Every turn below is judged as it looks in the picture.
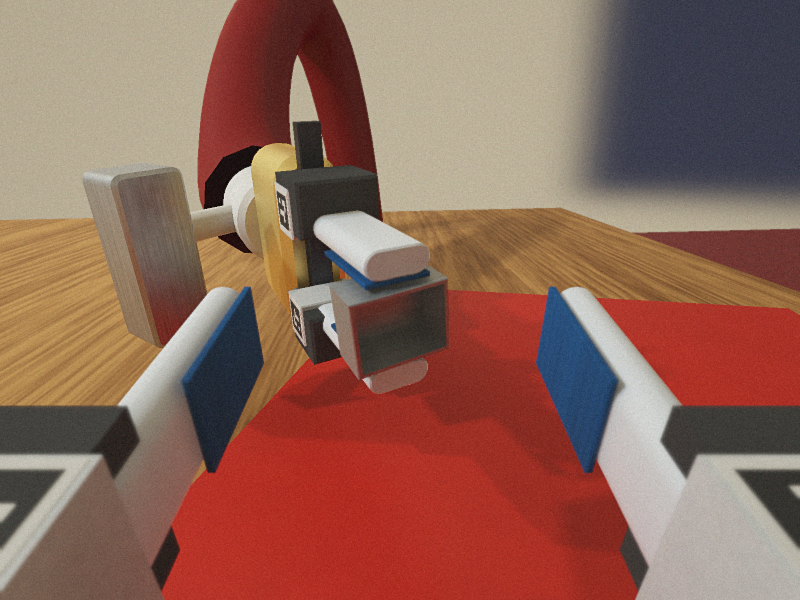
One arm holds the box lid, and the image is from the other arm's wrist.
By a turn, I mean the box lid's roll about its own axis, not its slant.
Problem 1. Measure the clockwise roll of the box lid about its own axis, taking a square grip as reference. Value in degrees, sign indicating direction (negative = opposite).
-4
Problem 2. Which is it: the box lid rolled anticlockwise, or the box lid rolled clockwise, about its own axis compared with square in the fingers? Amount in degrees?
4° anticlockwise
